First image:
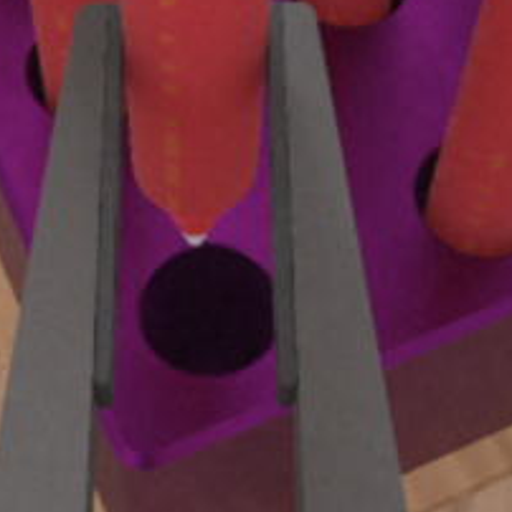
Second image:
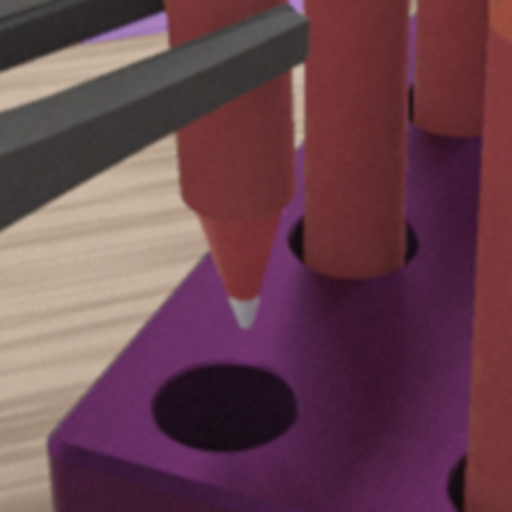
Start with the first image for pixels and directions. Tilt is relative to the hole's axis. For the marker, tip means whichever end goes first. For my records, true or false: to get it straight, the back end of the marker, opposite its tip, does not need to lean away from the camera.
False
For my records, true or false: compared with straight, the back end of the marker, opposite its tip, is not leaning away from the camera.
True
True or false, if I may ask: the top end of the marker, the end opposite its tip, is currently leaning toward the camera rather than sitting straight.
True
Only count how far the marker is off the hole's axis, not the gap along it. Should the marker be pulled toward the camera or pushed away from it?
pulled
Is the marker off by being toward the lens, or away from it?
Away from the lens, 4 mm.
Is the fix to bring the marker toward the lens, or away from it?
Toward the lens, 4 mm.
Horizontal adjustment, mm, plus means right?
2 mm
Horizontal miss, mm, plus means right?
-2 mm
